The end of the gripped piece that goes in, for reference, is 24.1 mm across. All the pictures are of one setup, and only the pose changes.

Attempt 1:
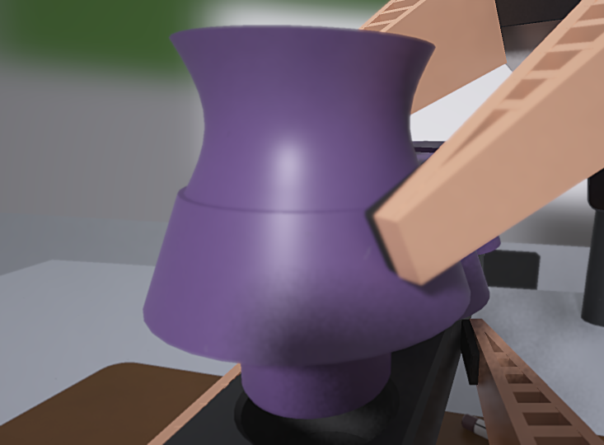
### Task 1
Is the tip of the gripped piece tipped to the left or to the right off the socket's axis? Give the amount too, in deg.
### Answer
0 degrees

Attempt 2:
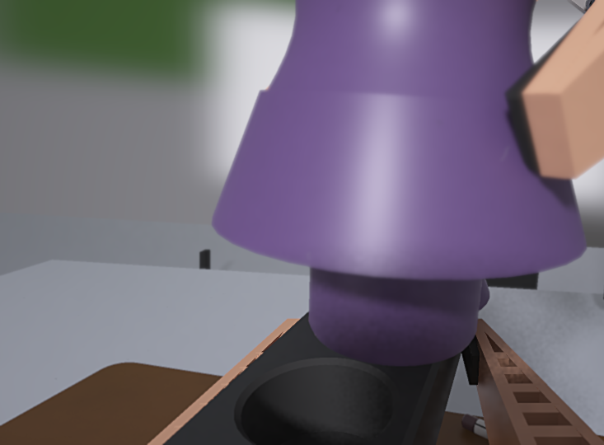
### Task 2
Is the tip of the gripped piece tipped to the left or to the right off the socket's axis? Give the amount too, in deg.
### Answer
3 degrees left

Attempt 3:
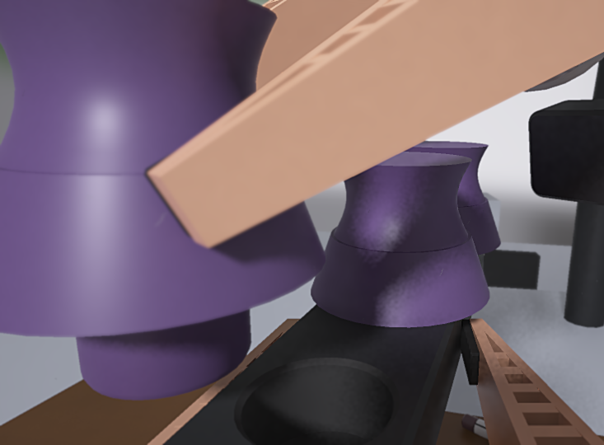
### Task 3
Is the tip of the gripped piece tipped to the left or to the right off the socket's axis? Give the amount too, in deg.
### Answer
1 degree left

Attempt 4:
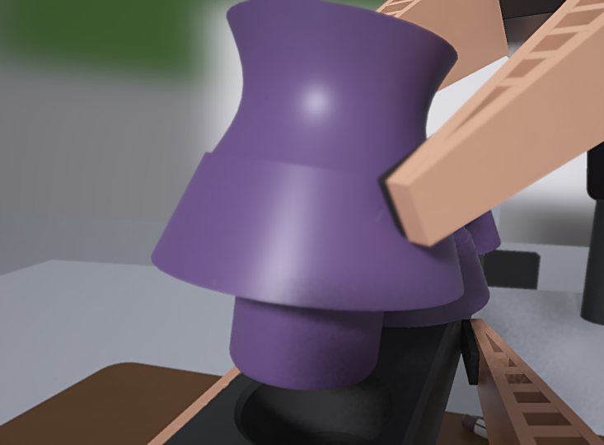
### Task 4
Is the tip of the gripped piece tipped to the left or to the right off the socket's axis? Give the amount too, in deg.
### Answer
9 degrees left

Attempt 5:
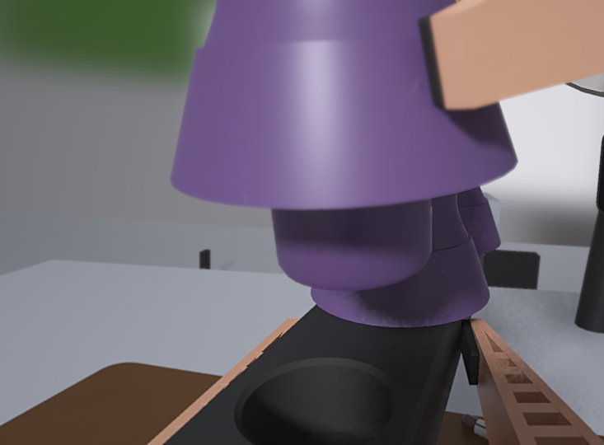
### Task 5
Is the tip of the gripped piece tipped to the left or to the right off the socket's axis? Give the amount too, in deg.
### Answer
4 degrees right

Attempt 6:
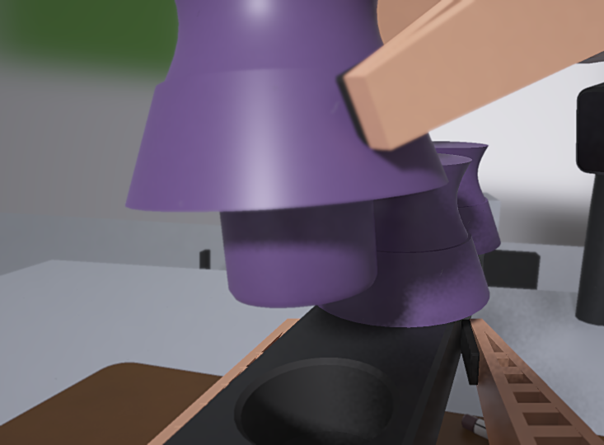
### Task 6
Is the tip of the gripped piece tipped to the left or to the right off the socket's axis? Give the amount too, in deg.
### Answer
3 degrees right

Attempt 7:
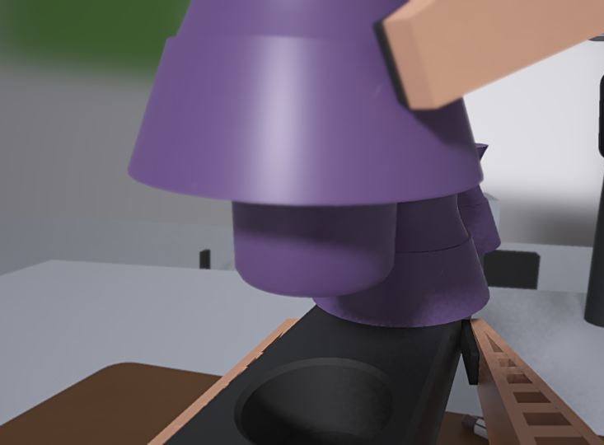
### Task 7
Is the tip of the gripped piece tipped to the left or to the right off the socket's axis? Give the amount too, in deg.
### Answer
2 degrees left

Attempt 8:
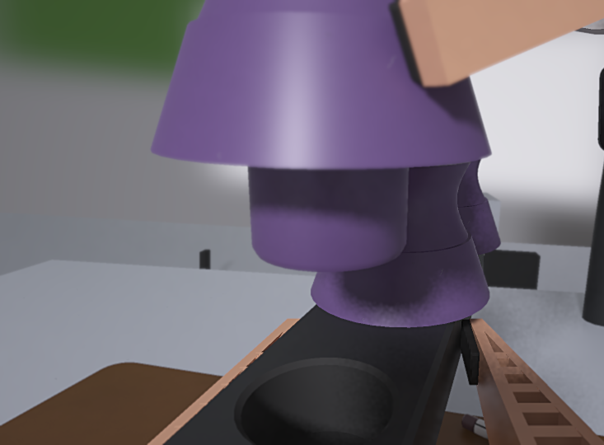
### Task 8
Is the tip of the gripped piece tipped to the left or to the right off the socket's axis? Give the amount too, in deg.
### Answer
0 degrees
